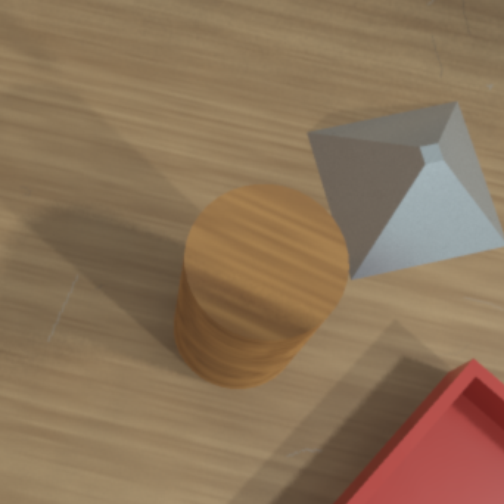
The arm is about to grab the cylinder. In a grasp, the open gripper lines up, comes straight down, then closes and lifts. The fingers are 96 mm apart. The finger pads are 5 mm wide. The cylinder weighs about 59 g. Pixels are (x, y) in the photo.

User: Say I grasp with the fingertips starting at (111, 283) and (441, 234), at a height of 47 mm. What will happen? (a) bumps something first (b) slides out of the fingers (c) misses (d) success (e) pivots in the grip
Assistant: d
